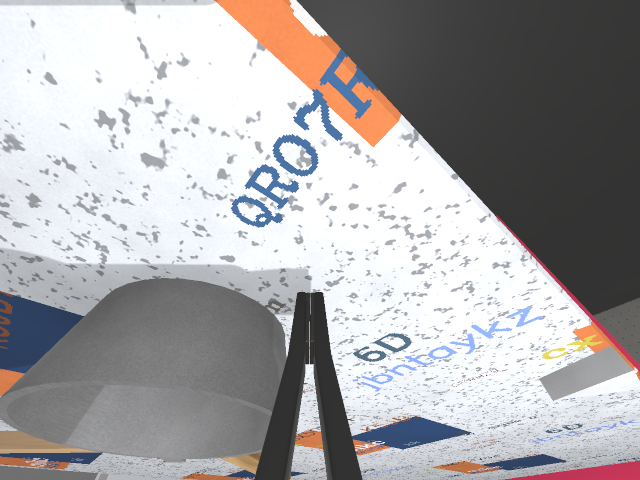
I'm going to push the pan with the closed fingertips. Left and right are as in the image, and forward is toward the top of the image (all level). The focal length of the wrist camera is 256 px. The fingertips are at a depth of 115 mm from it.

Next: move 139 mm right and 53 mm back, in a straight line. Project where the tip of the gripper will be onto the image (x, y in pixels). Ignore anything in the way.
(546, 354)

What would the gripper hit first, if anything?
Nothing

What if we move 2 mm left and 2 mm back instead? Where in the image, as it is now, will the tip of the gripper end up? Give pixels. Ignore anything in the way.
(304, 308)

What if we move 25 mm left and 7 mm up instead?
(251, 320)
